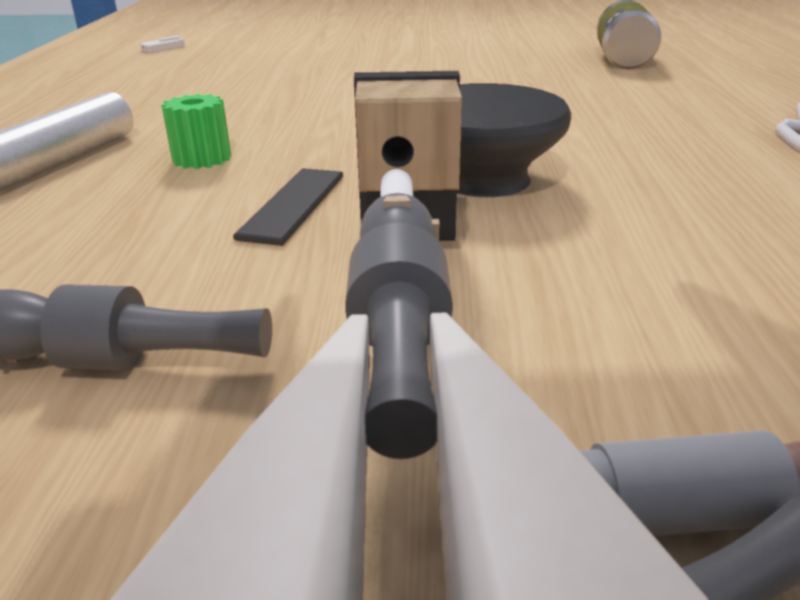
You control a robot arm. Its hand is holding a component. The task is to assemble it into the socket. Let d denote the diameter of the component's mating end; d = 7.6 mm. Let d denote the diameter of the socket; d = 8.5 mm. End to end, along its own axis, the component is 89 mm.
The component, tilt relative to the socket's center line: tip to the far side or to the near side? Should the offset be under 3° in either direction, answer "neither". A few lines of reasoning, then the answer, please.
If it were straight, the component would be seen about 22° from end-on
It's seen about 22° from end-on
Its back end leans 22 - 22 = 0°
So: neither
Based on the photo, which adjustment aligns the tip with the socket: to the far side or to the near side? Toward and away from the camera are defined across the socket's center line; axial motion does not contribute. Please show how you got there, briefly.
Tip at (396, 183), socket at (397, 151)
Gap along the axis ≈ 12.0 mm
Pushed straight in, it lands at (396, 166)
Its miss has a component of 14.2 px to the far side
Scale that way ≈ 3.67 px/mm
Offset = 14.2 / 3.67 = 3.9 mm
So: near side
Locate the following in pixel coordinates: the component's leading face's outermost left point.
(381, 184)
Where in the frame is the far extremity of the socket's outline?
(398, 167)
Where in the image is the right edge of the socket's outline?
(414, 151)
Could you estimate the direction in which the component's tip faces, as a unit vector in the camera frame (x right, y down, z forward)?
[-0.01, -0.52, 0.85]
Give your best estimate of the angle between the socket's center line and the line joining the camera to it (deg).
20°
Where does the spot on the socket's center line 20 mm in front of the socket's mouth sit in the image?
(398, 181)
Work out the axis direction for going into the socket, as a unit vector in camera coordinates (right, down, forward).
[-0.01, -0.52, 0.85]
